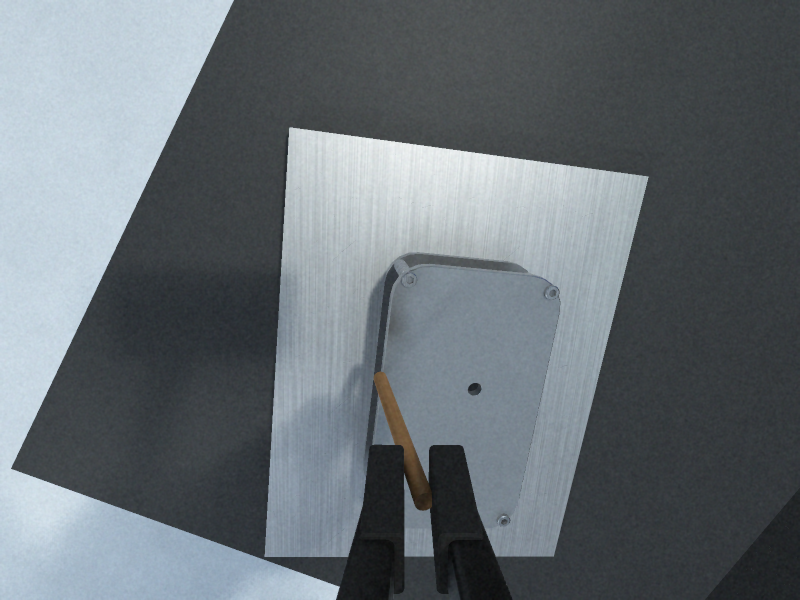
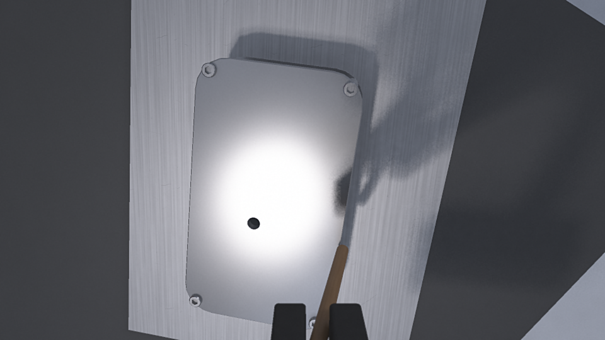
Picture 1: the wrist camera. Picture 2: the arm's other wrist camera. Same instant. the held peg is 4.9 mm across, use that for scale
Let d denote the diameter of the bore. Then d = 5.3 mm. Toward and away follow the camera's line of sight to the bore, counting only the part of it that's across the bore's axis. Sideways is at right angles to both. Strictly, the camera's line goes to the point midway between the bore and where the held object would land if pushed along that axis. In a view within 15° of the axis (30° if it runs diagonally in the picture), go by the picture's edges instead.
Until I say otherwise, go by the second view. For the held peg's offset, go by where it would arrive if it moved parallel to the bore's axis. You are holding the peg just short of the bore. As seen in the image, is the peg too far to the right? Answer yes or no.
Yes
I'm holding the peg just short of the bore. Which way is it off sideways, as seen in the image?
Right.
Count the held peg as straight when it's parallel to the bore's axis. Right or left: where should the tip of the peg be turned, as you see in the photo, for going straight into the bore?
left
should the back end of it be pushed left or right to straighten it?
right
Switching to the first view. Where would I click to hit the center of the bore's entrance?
(474,389)
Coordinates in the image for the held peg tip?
(380,377)
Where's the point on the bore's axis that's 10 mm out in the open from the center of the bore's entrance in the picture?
(482,401)
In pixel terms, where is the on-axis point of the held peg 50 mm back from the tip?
(409,459)
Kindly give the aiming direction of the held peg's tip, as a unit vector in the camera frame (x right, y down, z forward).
[-0.20, -0.28, 0.94]
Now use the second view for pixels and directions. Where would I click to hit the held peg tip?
(342,250)
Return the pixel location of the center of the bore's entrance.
(253,223)
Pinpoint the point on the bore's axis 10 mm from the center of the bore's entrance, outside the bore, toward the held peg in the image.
(247,233)
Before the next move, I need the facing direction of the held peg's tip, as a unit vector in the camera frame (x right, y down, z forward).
[0.20, -0.25, 0.95]
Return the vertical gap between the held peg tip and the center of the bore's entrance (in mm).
2.6 mm
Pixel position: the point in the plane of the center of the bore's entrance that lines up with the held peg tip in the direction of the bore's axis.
(342,247)
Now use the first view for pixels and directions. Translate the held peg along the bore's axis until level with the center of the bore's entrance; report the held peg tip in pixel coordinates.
(379,374)
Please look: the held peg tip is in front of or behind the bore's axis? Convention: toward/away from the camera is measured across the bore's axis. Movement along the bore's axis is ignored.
In front
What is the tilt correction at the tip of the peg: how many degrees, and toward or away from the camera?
2° away from the camera
